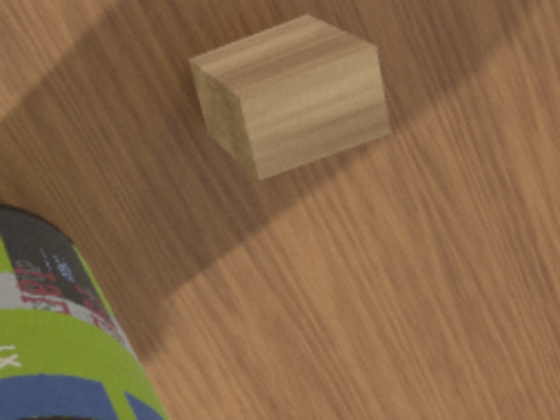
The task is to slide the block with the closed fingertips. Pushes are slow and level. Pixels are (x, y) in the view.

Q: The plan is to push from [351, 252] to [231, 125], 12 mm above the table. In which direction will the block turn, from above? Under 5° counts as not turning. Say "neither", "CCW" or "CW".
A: CW
